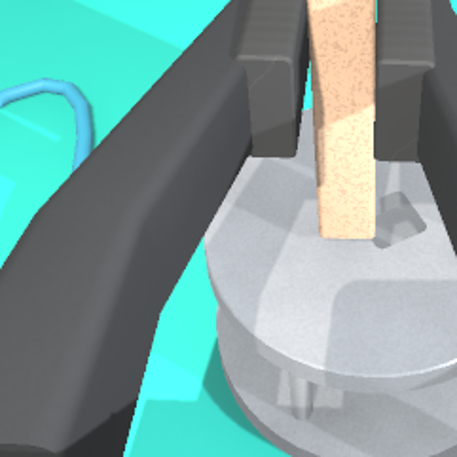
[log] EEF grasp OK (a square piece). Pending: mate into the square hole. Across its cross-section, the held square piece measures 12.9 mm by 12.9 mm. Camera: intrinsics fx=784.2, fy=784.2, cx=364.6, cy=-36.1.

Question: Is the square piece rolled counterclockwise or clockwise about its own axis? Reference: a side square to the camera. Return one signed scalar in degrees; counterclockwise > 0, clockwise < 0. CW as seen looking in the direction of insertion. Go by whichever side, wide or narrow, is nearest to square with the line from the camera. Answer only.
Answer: -4

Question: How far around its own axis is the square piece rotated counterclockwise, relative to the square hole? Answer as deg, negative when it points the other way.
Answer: -29

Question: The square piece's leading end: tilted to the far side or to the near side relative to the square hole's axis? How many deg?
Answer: far side, 1°

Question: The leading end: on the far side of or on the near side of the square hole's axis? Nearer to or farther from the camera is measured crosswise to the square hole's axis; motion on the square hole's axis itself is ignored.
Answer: near side

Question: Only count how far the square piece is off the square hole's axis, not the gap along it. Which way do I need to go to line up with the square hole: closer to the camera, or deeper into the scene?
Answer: Deeper into the scene.
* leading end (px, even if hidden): (348, 217)
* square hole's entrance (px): (390, 219)
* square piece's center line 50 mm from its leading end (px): (344, 52)
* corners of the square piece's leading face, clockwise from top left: (325, 197), (373, 198), (372, 238), (321, 237)
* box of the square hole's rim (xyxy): [351, 189, 429, 251]
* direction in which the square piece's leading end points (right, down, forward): [0.00, 0.84, 0.54]
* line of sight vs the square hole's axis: 40°
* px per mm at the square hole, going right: 4.1
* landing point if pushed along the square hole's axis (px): (348, 226)
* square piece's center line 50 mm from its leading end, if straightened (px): (347, 51)
